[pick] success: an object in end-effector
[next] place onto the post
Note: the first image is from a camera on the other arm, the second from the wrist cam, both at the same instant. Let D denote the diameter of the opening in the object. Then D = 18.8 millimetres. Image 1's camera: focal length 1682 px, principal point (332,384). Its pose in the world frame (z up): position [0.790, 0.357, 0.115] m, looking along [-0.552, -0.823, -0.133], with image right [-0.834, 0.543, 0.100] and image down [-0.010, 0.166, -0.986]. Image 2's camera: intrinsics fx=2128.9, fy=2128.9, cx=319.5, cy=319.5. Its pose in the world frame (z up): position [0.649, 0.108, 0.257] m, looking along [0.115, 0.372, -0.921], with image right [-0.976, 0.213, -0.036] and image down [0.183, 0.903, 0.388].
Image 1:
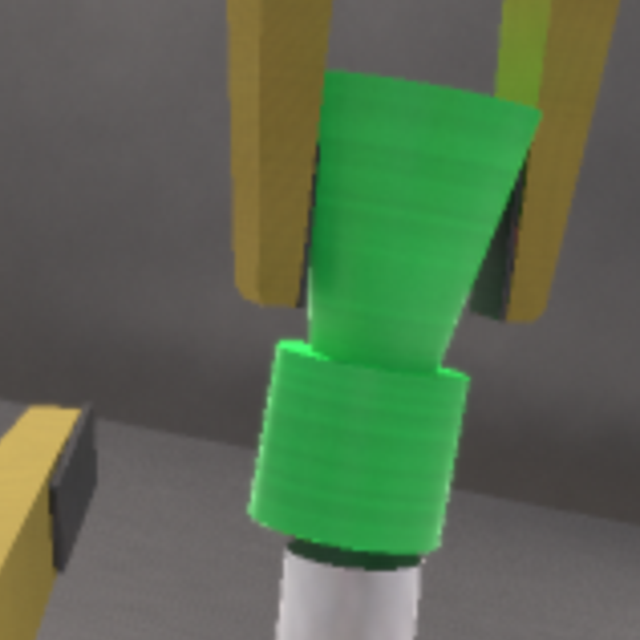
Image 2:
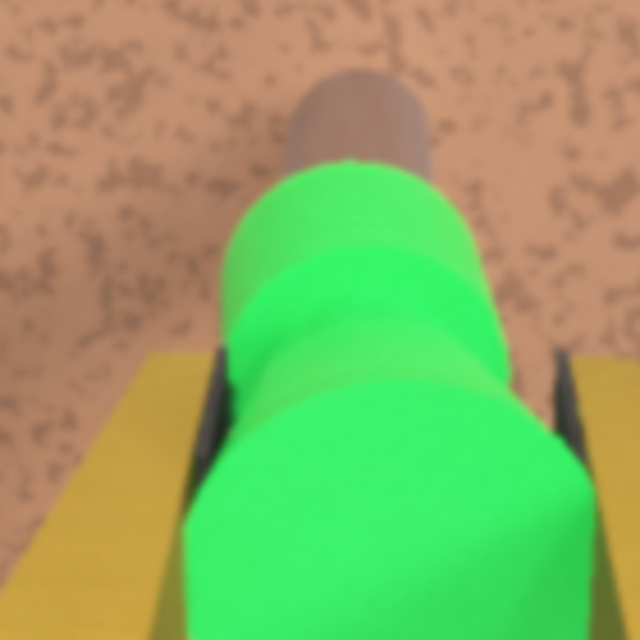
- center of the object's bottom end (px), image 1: (343,529)
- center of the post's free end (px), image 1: (354,552)
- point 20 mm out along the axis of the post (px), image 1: (370,397)
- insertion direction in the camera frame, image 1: [-0.10, 0.99, 0.13]
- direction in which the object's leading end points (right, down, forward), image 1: [-0.17, 0.98, 0.10]
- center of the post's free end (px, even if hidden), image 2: (348,327)
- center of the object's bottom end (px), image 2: (351,285)
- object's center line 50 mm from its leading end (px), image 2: (388,534)
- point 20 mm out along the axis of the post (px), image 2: (342,415)
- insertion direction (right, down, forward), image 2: [0.04, -0.39, 0.92]
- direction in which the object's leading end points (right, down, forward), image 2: [-0.04, -0.38, 0.92]
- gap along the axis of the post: 2 mm
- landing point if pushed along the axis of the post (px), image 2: (351,278)
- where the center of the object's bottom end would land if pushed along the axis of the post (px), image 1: (342,542)
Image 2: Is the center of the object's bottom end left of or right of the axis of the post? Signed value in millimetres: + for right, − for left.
0
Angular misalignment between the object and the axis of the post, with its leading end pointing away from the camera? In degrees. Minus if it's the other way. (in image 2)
0.4
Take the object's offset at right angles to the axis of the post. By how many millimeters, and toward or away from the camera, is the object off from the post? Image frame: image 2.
5 mm toward the camera.
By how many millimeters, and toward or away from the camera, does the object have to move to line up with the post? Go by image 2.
5 mm away from the camera.
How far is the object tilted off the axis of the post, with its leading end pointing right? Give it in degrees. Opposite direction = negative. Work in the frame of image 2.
-4.5
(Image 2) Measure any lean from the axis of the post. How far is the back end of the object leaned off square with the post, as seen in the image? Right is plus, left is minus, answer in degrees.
4.5°
